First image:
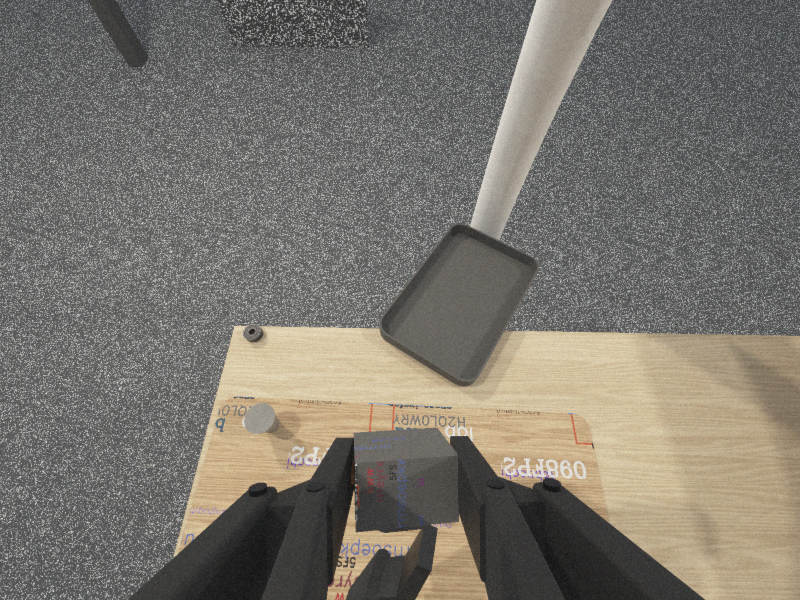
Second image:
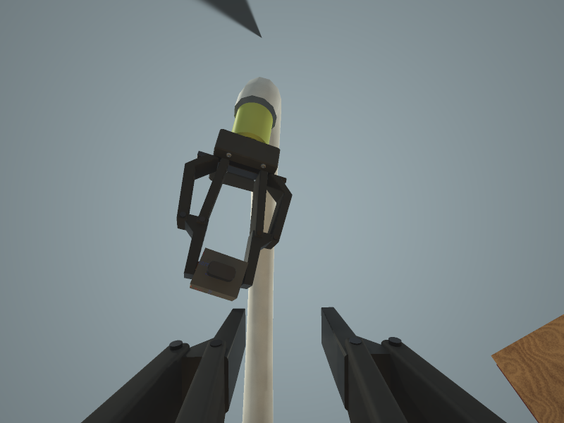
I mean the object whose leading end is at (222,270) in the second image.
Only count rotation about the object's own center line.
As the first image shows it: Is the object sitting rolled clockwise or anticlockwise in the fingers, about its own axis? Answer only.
anticlockwise
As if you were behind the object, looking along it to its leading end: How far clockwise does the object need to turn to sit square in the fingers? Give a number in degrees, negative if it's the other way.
7.7
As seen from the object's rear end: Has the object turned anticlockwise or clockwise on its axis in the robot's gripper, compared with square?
anticlockwise
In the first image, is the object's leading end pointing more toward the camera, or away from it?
away
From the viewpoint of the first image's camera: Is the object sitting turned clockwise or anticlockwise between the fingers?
anticlockwise
